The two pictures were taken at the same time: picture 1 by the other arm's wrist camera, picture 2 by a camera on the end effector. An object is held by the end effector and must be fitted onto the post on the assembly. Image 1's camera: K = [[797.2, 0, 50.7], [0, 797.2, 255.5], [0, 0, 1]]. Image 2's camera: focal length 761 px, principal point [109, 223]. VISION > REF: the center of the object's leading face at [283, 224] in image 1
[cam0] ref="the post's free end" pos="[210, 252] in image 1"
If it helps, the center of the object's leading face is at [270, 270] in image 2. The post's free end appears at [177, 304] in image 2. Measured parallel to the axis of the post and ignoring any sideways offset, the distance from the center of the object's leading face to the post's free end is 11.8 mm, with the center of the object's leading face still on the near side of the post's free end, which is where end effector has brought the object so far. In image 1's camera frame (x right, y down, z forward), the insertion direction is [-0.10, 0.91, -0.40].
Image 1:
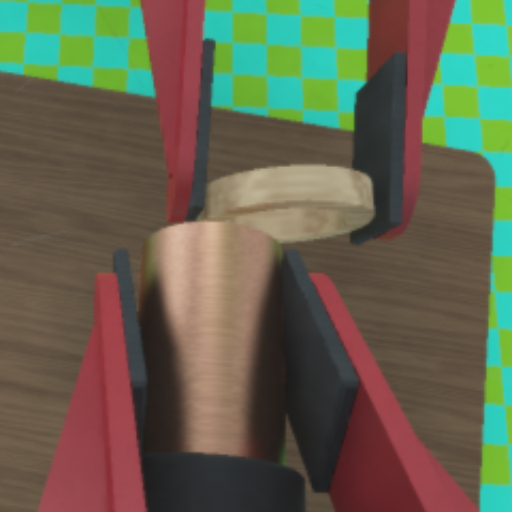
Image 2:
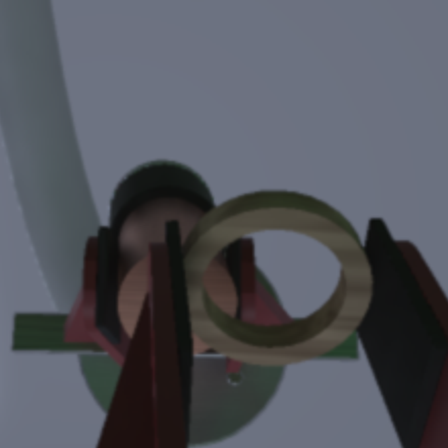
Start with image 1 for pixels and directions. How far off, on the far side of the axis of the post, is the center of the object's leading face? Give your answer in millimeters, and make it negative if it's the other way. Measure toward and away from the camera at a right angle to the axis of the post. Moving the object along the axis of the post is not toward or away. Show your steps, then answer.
Image 1: leading end at [283, 224], post at [210, 252]
Image 2: leading end at [270, 270], post at [177, 304]
Let g be the gap along the axis, d the offset away from image 1's camera, and s the offset to the right in image 1
s ≈ 11.9 mm
In image 1 it looks 5.1 mm out along the axis: 0.91 g - 0.42 d + 0.02 s = 5.1
In image 2 it looks -3.0 mm out along the axis: 0.41 g - 0.85 d + 0.33 s = -3.0
Solving: g = 11.7 mm, d = 13.8 mm
Answer: 13.8
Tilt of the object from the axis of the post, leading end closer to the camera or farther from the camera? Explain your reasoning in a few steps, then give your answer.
Leading end at [283, 224]
10 mm back along its center line: [279, 171]
If it were straight, that would be at [282, 176]
The difference has a component of 6.4 px closer to the camera
At about 2.8 px/mm, that's 6.4 / 2.8 = 2.3 mm
Its tail end leans asin(2.3 / 10) = 13° that way, so its leading end points farther from the camera
Answer: Farther
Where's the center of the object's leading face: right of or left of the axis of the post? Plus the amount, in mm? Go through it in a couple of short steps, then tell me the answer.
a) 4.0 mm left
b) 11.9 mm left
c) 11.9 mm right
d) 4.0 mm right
Leading end at [283, 224], post at [210, 252]
Gap along the axis ≈ 11.8 mm
Pushed straight on, it lands at [284, 285]
Its miss has a component of 73.6 px right
Scale that way ≈ 6.19 px/mm
Offset = 73.6 / 6.19 = 11.9 mm
Answer: c
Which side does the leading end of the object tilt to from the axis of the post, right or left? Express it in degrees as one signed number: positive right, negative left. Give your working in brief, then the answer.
Leading end at [283, 224]
10 mm back along its center line: [279, 171]
If it were straight, that would be at [282, 176]
The difference has a component of 3.1 px left
At about 5.71 px/mm, that's 3.1 / 5.71 = 0.5 mm
Its tail end leans asin(0.5 / 10) = 3° that way, so its leading end points right
Answer: 3
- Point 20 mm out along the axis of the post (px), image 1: [212, 146]
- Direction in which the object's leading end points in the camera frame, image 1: [0.01, 0.98, -0.21]
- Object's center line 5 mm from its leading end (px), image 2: [272, 287]
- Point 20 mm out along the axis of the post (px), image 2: [185, 354]
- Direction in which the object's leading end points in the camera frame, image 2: [0.11, -0.50, 0.86]
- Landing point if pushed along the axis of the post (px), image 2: [258, 247]
